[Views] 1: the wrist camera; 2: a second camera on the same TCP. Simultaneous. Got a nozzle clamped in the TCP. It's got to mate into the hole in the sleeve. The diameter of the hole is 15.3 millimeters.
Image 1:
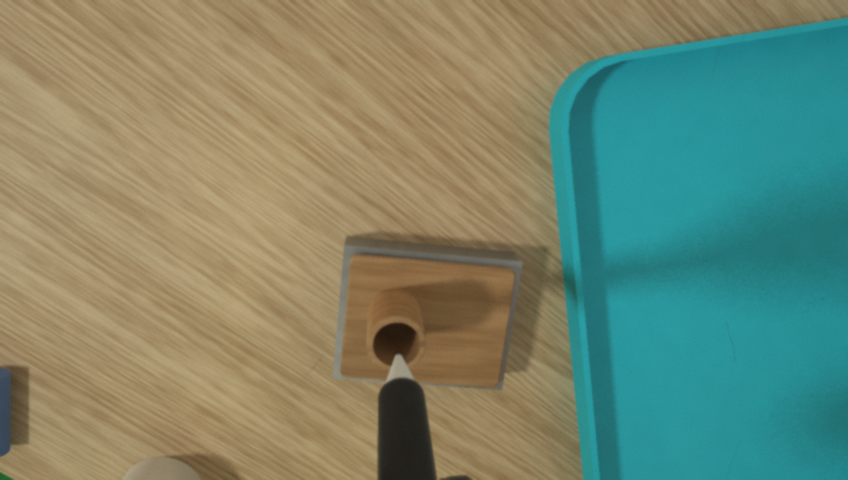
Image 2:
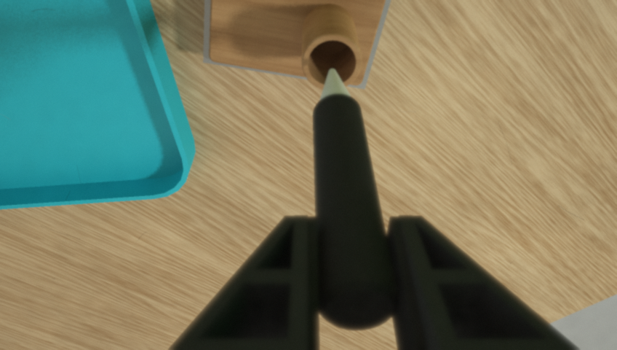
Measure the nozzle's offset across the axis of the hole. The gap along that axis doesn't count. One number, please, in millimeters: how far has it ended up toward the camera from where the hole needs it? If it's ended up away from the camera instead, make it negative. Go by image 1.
-1 mm
